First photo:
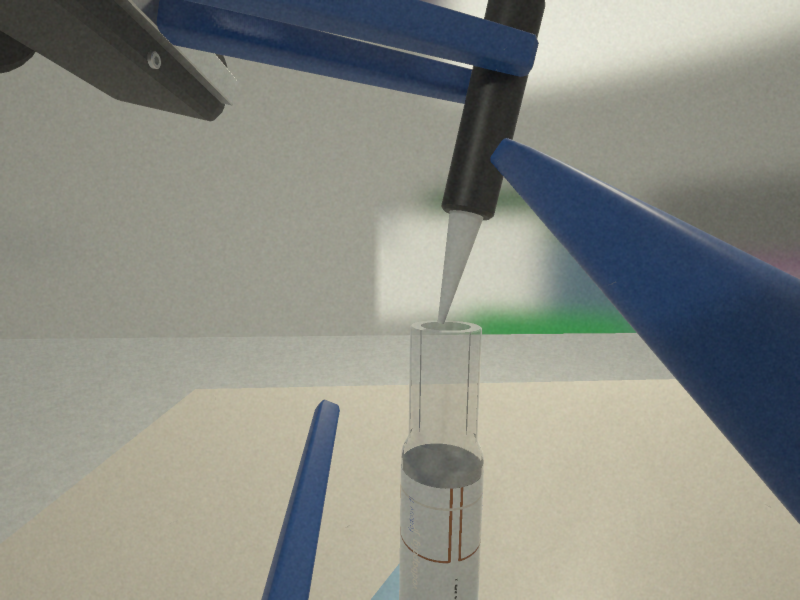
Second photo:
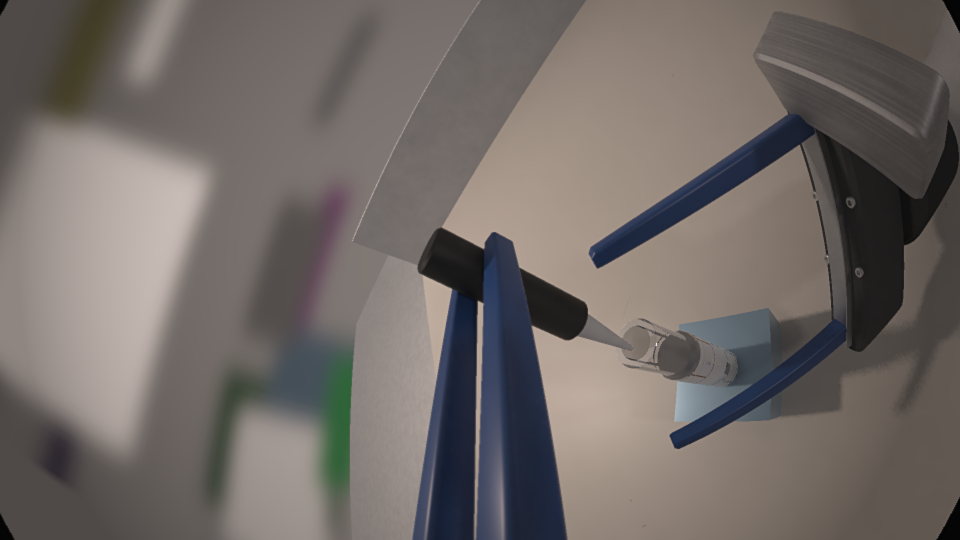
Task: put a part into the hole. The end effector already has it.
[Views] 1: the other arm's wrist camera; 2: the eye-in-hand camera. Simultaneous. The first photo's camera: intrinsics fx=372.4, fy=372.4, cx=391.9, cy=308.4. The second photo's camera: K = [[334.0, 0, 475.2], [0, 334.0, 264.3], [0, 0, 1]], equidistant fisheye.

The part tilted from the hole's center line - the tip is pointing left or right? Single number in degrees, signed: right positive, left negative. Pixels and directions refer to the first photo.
-11.6
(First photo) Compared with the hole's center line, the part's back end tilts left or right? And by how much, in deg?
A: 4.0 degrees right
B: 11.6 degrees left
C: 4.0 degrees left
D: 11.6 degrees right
D
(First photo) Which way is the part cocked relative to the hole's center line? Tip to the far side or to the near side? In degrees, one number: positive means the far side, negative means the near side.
-2.6
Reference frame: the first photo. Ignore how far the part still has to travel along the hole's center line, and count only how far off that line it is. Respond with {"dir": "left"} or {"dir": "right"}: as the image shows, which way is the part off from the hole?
{"dir": "left"}
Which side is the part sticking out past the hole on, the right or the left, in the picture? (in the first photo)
left
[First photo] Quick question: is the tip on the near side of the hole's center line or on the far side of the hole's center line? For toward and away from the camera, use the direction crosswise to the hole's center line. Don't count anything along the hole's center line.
Far side
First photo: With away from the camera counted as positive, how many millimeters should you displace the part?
-2.4 mm
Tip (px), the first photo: (440,323)
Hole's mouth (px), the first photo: (445,325)
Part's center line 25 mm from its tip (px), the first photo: (459,244)
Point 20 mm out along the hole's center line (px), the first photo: (447,259)
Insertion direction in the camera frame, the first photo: [-0.01, 0.99, 0.13]
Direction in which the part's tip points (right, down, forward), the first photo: [-0.21, 0.97, 0.12]
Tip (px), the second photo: (631,348)
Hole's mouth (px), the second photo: (635,343)
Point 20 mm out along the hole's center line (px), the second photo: (608,334)
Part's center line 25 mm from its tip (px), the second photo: (591,329)
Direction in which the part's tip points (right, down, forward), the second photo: [0.86, 0.43, 0.26]
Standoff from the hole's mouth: 0.4 mm
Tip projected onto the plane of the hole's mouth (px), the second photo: (632,348)
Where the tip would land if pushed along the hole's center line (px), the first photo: (440,324)
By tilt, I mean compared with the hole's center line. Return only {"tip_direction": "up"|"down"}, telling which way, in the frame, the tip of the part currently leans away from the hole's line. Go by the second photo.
{"tip_direction": "down"}
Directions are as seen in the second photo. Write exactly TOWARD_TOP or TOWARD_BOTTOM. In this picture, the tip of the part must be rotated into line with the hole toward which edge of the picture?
TOWARD_TOP
